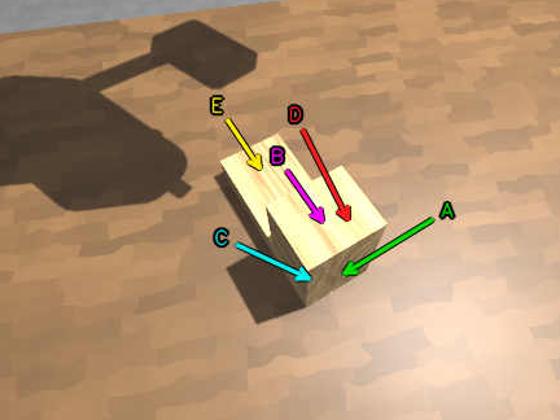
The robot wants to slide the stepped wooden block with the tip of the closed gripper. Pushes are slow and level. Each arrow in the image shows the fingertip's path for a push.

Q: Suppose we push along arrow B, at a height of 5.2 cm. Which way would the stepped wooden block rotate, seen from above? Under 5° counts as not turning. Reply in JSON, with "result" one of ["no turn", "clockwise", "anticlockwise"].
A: {"result": "no turn"}
